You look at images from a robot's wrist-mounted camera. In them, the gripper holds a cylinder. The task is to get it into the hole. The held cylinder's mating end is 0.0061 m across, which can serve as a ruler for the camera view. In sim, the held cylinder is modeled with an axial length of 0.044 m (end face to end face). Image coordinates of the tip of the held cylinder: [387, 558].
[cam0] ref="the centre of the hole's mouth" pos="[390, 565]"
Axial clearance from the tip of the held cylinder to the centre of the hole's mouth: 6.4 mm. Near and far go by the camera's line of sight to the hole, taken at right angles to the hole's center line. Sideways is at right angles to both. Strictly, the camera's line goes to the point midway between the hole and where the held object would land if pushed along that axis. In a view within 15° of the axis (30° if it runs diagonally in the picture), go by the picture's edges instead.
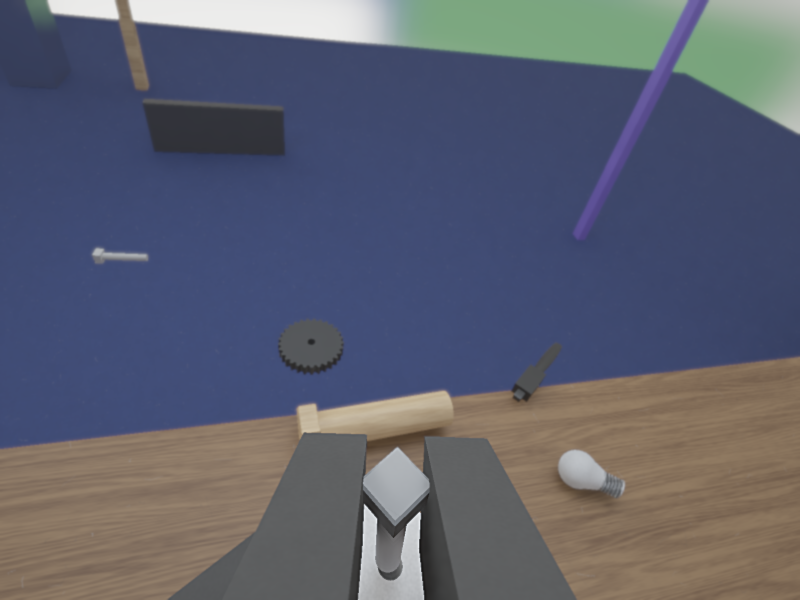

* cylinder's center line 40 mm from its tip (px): [395, 491]
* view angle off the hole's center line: 16 degrees
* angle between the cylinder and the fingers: 50 degrees
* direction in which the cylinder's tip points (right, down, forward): [-0.05, 0.70, 0.71]
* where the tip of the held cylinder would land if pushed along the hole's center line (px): [383, 565]
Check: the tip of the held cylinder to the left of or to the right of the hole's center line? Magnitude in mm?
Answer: left, 1 mm
